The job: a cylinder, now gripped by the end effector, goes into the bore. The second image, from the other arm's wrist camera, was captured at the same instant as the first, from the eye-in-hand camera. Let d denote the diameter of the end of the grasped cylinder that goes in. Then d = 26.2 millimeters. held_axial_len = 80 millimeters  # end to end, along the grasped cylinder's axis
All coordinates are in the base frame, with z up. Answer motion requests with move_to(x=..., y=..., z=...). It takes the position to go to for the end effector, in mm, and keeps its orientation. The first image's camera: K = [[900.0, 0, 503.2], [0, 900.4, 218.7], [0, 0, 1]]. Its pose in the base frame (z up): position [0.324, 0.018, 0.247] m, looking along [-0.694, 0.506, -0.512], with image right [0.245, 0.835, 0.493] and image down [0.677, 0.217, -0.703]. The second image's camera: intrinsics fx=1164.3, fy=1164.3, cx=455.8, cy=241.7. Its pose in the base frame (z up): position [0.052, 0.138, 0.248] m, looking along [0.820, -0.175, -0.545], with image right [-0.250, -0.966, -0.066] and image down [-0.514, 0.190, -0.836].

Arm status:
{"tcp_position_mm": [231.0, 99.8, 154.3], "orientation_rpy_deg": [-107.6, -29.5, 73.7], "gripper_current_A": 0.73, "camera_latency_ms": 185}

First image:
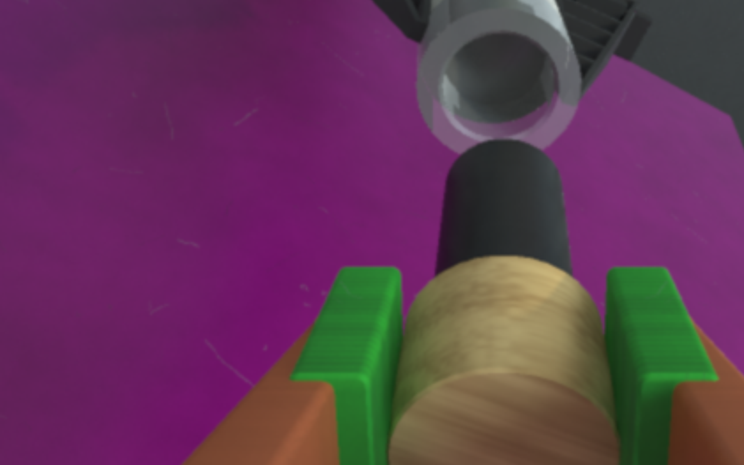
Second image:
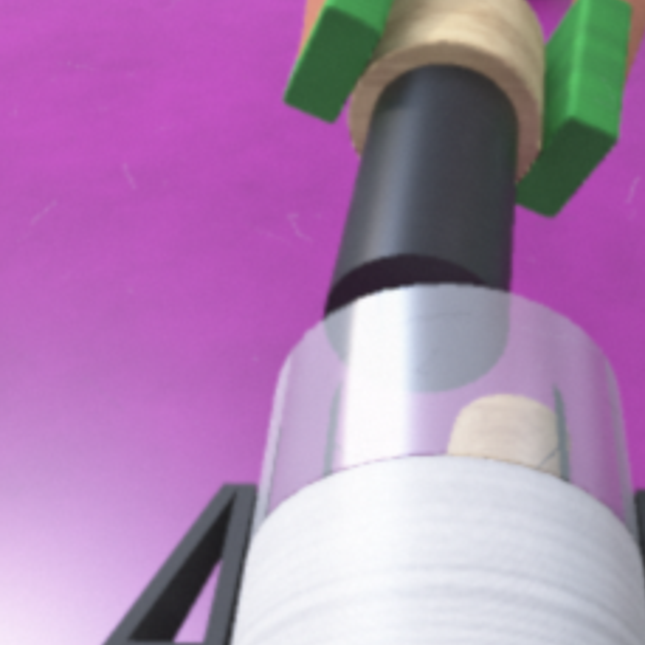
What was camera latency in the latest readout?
185 ms

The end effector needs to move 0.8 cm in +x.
move_to(x=239.0, y=99.8, z=154.3)
